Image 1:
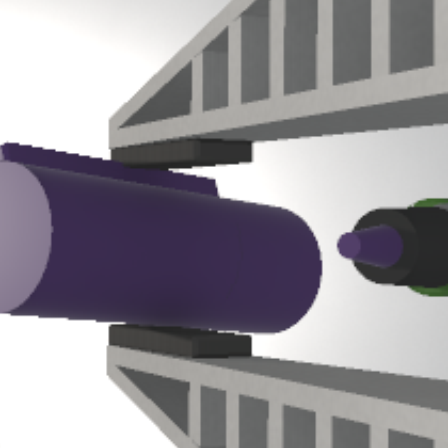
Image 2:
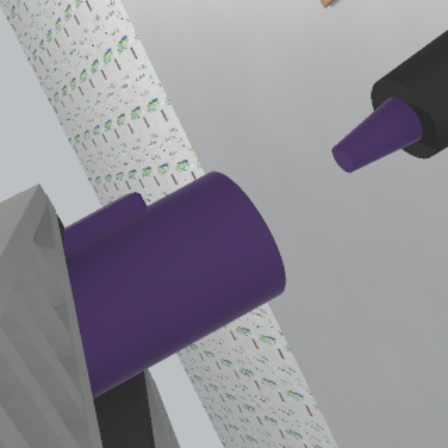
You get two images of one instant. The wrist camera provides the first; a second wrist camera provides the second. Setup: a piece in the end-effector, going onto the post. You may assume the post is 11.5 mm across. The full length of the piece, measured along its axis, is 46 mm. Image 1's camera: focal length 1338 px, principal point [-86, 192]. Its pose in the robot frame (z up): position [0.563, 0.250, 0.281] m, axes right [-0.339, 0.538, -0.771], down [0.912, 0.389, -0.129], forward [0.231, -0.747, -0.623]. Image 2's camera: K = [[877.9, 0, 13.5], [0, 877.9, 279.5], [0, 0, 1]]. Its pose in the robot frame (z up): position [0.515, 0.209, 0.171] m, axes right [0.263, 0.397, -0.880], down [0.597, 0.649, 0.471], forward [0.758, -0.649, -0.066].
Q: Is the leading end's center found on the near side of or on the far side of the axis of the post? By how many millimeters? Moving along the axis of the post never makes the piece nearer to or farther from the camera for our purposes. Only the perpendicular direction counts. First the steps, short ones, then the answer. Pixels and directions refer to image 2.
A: Image 2: leading end at [246, 232], post at [342, 159]
Image 1: leading end at [268, 270], post at [348, 245]
Let g be the gap along the axis, d the offset away from image 2's camera, and s the offset downward in image 2
s ≈ 0.8 mm
In image 2 it looks 13.1 mm out along the axis: 0.92 g + 0.39 d = 13.1
In image 1 it looks 3.3 mm across the axis (down is positive): 0.52 d + 0.85 s = 3.3
Solving: g = 12.1 mm, d = 5.0 mm
Final answer: 5.0 mm to the far side

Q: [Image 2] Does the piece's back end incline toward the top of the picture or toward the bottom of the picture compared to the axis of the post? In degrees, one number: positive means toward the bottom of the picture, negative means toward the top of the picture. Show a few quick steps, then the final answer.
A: Leading end at [246, 232]
20 mm back along its center line: [96, 315]
If it were straight, that would be at [103, 327]
The difference has a component of 14.0 px toward the top of the picture
At about 8.69 px/mm, that's 14.0 / 8.69 = 1.6 mm
Its back end leans asin(1.6 / 20) = 5° that way, so its leading end points toward the bottom of the picture
Final answer: -5

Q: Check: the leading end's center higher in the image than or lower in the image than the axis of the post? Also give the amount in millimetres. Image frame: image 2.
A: 0.8 mm lower

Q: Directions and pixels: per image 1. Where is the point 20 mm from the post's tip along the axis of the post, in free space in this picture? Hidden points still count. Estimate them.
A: [256, 243]

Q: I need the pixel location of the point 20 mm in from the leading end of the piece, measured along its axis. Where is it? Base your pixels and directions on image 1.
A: [163, 257]

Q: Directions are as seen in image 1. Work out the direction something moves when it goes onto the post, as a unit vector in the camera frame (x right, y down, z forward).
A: [0.77, 0.04, 0.64]

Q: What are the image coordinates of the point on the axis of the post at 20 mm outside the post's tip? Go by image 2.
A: [193, 258]

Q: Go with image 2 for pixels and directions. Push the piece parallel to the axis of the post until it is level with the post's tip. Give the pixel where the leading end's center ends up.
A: [331, 175]

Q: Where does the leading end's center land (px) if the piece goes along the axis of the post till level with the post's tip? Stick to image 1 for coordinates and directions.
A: [322, 269]

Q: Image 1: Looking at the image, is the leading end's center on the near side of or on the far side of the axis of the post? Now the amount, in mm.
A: 3.9 mm to the far side
